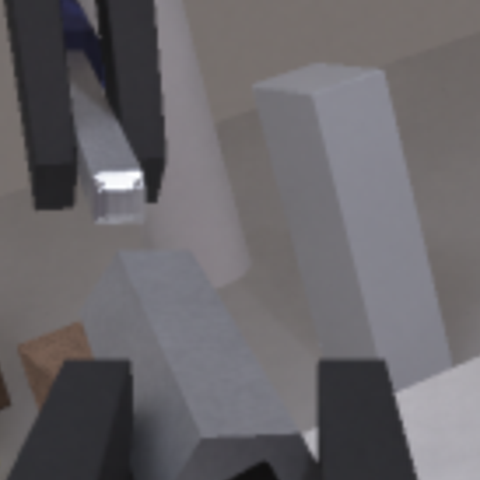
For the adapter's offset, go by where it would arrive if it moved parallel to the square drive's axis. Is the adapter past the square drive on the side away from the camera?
Yes
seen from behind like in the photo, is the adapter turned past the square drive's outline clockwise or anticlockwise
anticlockwise
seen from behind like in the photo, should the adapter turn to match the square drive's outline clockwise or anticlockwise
clockwise
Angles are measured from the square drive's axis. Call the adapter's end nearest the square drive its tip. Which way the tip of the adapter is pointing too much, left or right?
It points too much to the left.
